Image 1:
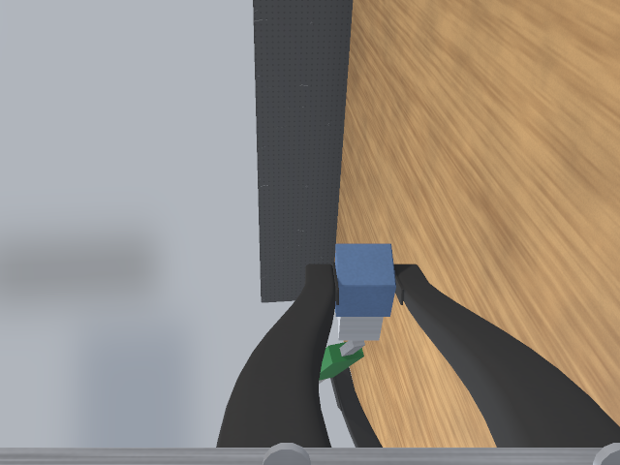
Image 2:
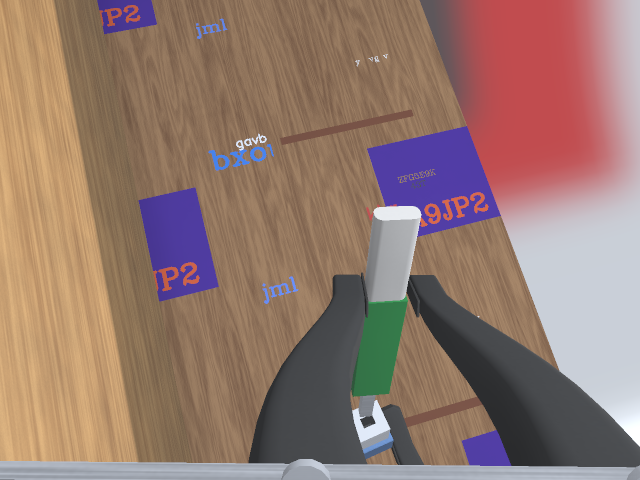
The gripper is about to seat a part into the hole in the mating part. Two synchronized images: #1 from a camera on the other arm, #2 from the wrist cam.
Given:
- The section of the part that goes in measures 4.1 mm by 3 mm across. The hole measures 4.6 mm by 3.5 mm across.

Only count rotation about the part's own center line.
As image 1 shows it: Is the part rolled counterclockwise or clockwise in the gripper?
Clockwise

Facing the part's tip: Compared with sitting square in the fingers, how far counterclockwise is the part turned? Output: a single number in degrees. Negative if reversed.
-8
